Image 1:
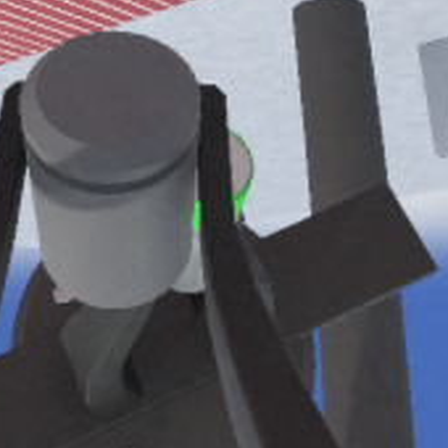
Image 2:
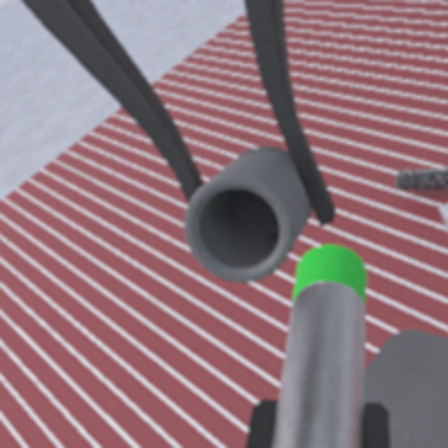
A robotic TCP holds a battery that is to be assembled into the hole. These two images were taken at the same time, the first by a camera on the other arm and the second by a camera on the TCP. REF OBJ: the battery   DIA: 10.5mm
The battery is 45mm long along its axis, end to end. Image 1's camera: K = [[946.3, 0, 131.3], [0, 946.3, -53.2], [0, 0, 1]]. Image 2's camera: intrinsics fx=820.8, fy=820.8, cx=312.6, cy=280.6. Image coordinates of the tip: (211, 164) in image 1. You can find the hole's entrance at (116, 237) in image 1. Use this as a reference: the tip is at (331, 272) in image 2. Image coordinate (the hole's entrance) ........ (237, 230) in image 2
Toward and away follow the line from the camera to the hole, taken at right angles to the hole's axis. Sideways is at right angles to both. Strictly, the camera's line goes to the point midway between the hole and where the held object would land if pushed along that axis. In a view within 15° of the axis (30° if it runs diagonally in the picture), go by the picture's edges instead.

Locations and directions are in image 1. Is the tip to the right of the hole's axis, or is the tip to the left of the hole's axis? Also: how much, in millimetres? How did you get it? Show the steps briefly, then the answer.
Tip at (211, 164), hole at (116, 237)
Gap along the axis ≈ 1.4 mm
Pushed straight in, it lands at (211, 157)
Its miss has a component of 93.6 px to the right
Scale that way ≈ 8.61 px/mm
Offset = 93.6 / 8.61 = 10.9 mm
Answer: right, 10.9 mm

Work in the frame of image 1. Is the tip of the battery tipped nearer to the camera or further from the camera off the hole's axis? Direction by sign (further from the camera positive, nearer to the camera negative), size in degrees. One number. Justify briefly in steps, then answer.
Tip at (211, 164)
30 mm back along its center line: (193, 234)
If it were straight, that would be at (202, 289)
The difference has a component of 50.1 px further from the camera
At about 6.28 px/mm, that's 50.1 / 6.28 = 8.0 mm
Its back end leans asin(8.0 / 30) = 15° that way, so its tip points nearer to the camera
Answer: -15

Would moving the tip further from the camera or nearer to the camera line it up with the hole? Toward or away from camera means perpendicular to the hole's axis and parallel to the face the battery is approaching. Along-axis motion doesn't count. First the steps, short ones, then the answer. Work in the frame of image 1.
Image 1: tip at (211, 164), hole at (116, 237)
Image 2: tip at (331, 272), hole at (237, 230)
Let g be the gap along the axis, d the offset away from image 1's camera, and s the offset to the right in image 1
s ≈ 10.9 mm
In image 1 it looks -8.0 mm out along the axis: 0.52 g - 0.85 d + 0.08 s = -8.0
In image 2 it looks -4.3 mm out along the axis: 0.36 g + 0.39 d - 0.85 s = -4.3
Solving: g = 1.5 mm, d = 11.4 mm
Answer: nearer

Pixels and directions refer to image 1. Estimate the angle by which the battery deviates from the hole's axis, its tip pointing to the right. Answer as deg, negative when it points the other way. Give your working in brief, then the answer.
Tip at (211, 164)
30 mm back along its center line: (193, 234)
If it were straight, that would be at (202, 289)
The difference has a component of 8.0 px to the left
At about 6.9 px/mm, that's 8.0 / 6.9 = 1.2 mm
Its back end leans asin(1.2 / 30) = 2° that way, so its tip points to the right
Answer: 2
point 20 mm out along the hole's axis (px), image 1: (119, 323)
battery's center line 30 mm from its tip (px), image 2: (320, 411)
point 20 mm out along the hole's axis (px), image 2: (202, 273)
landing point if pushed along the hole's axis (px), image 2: (332, 269)

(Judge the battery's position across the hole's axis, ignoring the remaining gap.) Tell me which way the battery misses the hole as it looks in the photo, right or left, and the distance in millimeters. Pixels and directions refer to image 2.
Right, 15.5 millimeters

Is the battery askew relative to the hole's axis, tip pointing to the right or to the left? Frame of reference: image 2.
left

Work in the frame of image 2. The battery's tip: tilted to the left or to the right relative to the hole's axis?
left
